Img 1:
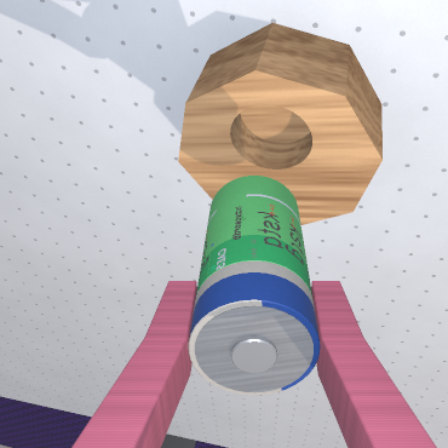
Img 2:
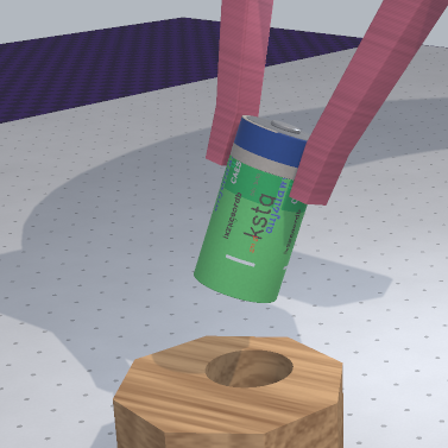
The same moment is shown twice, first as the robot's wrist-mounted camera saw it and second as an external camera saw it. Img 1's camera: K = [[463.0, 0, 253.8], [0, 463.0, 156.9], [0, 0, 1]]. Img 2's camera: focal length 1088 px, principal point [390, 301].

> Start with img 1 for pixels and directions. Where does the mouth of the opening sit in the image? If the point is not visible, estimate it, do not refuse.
[270, 139]
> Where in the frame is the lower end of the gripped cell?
[254, 213]
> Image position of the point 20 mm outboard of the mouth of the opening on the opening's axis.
[259, 181]
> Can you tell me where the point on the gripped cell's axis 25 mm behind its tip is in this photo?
[254, 269]
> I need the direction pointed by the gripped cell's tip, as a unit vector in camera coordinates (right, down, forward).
[0.00, -0.43, 0.90]
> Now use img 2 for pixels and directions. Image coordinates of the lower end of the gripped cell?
[235, 287]
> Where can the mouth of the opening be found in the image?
[249, 368]
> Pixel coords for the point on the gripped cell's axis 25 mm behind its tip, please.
[259, 209]
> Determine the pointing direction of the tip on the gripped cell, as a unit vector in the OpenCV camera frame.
[-0.32, 0.92, 0.22]
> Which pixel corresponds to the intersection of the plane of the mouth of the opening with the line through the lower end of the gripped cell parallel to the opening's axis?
[239, 373]
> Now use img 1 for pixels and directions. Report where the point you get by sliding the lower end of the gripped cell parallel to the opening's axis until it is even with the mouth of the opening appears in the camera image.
[270, 149]
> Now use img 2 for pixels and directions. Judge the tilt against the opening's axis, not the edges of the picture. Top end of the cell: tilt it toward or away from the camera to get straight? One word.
toward
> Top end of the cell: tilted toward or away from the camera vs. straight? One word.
away
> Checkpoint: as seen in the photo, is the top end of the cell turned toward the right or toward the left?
right
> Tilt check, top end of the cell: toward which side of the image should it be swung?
Left
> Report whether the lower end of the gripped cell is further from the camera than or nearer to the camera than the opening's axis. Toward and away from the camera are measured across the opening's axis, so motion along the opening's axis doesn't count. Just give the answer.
Nearer
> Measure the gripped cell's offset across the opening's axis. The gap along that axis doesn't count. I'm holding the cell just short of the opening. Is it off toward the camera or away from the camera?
It's off toward the camera.
